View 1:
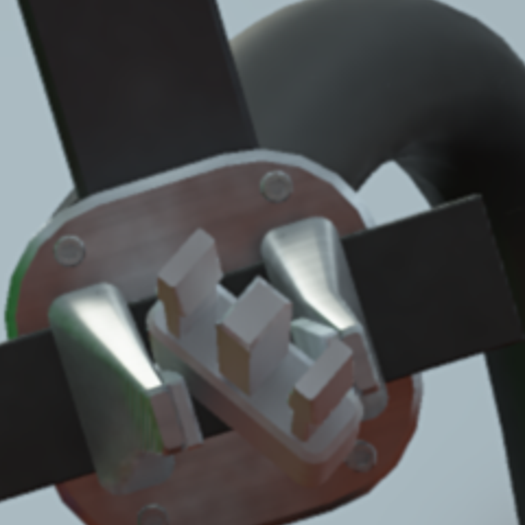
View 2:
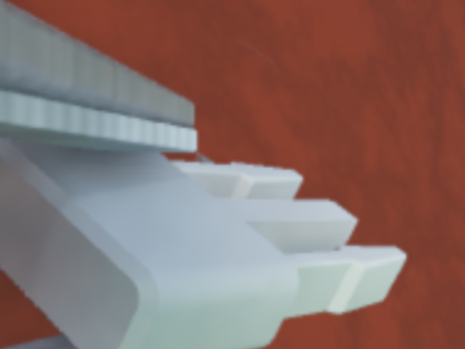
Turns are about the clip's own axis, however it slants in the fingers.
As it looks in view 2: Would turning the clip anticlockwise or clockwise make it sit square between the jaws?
Anticlockwise

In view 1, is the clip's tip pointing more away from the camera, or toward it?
Toward
